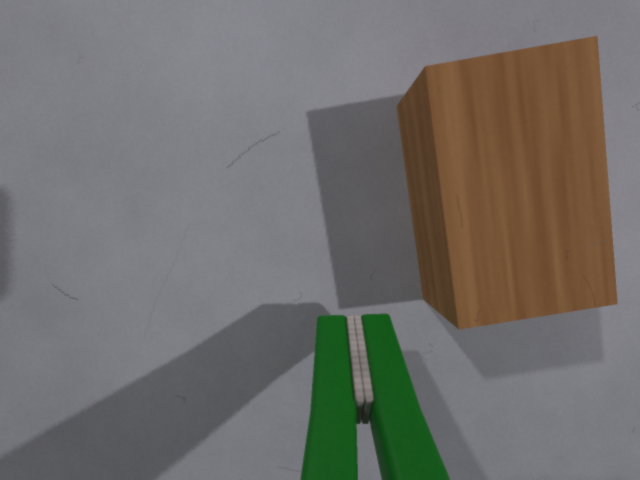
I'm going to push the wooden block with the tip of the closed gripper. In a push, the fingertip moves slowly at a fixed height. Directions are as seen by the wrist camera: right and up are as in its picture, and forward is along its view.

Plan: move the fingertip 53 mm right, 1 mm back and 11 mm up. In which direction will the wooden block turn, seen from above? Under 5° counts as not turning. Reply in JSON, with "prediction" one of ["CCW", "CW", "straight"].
{"prediction": "CCW"}

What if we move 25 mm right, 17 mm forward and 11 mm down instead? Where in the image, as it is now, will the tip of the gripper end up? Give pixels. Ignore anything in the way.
(411, 344)

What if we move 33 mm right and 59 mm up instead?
(448, 158)

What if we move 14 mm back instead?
(358, 343)

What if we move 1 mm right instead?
(354, 328)

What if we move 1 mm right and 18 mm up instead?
(354, 275)
